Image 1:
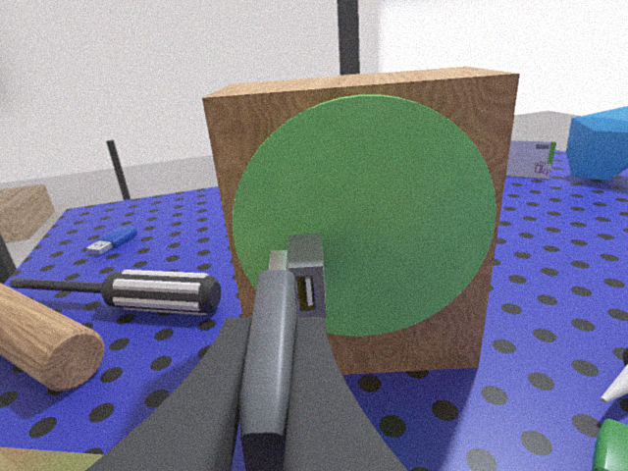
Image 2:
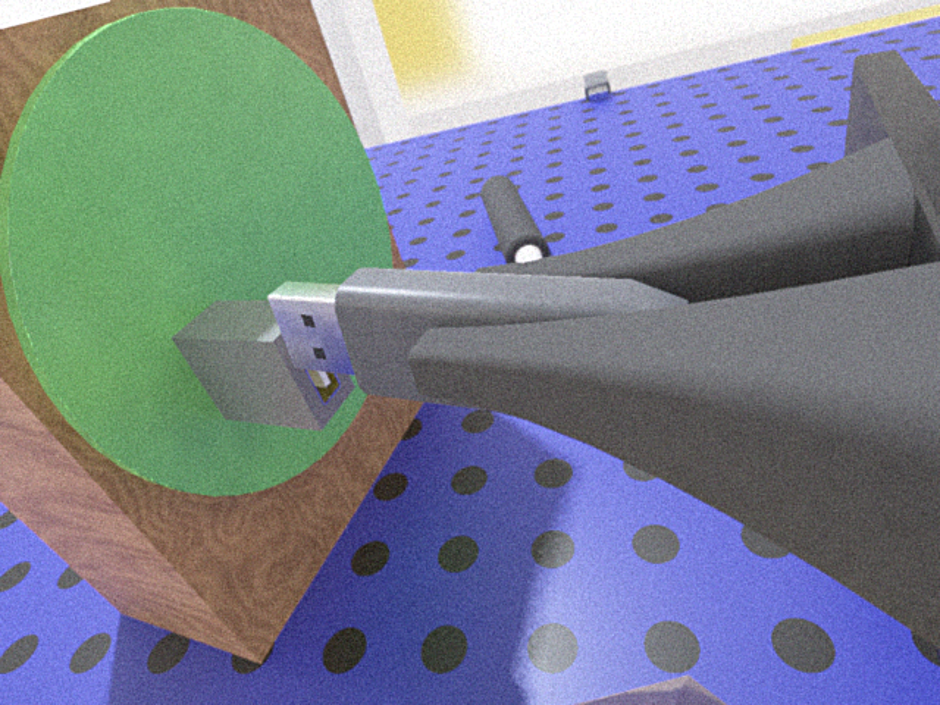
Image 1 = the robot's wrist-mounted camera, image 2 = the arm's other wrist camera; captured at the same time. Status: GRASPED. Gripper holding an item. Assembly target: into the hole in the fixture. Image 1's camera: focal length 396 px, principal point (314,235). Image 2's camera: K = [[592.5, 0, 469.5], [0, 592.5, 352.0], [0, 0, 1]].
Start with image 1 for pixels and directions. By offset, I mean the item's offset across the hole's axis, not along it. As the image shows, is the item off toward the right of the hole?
No
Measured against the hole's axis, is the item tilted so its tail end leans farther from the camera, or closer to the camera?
Farther
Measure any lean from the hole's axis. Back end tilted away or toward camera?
away
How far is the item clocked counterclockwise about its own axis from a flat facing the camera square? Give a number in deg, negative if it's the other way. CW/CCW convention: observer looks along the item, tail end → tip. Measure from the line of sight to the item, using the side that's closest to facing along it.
7
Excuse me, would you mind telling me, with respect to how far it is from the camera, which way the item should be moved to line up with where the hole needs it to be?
Farther from the camera
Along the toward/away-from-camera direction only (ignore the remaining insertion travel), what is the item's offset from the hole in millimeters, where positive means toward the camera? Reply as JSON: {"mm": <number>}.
{"mm": 11.5}
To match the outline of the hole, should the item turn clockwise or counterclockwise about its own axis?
Counterclockwise
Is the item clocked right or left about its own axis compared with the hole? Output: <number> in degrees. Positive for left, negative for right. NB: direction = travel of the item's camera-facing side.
-4
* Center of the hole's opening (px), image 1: (306,294)
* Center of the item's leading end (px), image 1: (280,268)
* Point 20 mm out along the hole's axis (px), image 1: (304,338)
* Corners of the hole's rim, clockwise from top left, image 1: (296,276), (312,275), (315,310), (299,311)
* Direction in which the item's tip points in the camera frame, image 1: [-0.02, -0.51, 0.86]
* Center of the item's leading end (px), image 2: (289,325)
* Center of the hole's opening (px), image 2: (318,366)
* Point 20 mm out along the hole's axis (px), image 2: (422,372)
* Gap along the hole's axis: 5.4 mm
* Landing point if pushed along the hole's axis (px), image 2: (261,325)
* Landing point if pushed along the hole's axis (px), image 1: (281,258)
